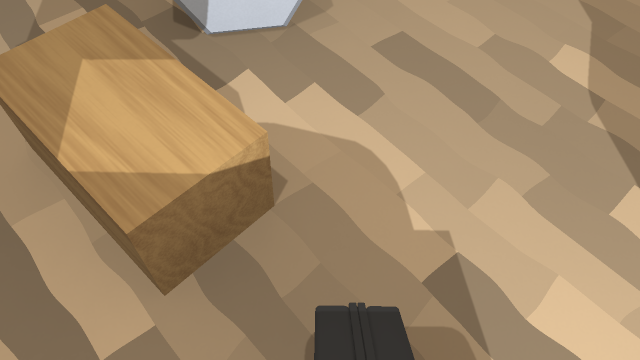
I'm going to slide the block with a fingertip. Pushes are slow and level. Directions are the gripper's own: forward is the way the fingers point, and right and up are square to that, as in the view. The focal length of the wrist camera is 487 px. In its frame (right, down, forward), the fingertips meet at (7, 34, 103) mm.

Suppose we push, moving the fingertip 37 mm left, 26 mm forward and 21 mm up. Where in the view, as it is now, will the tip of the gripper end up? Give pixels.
(200, 205)

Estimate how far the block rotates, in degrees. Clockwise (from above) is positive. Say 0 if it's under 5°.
0

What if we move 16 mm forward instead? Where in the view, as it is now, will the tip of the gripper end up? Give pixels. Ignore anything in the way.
(348, 301)

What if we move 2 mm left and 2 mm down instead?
(342, 350)
